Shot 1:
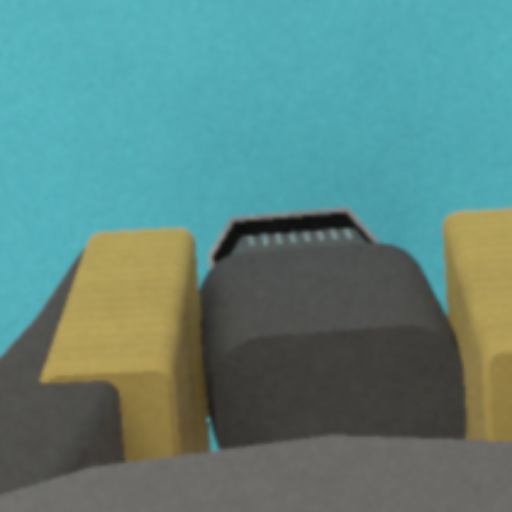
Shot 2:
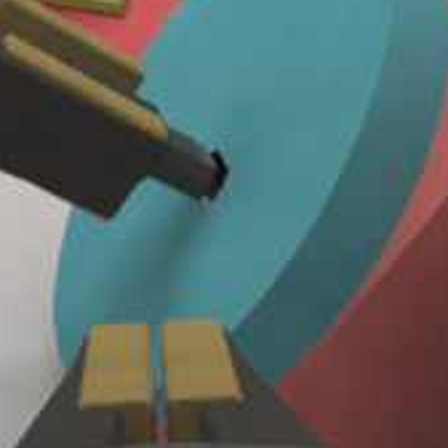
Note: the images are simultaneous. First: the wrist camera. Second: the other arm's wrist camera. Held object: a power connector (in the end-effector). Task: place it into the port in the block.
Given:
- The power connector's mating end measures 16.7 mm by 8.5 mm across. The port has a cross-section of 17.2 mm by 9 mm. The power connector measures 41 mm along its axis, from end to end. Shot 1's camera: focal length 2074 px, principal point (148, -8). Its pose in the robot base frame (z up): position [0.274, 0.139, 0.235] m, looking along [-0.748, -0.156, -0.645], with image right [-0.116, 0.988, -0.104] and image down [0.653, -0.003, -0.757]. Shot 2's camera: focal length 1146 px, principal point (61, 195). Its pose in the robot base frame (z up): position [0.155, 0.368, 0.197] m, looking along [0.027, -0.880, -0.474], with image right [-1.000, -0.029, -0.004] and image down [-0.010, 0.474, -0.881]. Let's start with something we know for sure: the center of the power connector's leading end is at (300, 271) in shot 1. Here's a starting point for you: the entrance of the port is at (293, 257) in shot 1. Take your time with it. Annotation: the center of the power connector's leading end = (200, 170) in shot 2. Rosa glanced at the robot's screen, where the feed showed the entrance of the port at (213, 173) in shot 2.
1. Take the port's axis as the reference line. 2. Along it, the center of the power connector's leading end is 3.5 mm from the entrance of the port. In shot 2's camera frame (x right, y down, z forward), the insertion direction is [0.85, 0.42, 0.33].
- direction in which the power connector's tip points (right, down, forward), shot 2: [0.84, 0.40, 0.37]
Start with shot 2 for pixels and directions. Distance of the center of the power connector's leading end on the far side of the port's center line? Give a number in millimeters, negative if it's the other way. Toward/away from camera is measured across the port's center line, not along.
-0.4
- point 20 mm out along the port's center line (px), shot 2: (145, 137)
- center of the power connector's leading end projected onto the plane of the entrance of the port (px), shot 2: (212, 176)
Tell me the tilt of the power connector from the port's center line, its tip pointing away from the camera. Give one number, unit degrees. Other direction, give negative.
+3
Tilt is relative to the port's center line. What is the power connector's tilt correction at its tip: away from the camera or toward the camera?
The tip needs 3° toward the camera.
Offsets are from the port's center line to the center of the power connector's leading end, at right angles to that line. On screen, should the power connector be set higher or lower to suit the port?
higher
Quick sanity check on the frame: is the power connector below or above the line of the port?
Below
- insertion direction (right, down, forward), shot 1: [0.04, -0.15, 0.99]
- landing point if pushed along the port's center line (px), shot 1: (299, 262)
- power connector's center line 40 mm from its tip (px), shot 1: (339, 400)
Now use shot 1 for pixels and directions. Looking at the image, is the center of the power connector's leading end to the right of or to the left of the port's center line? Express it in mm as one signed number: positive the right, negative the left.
+0.6
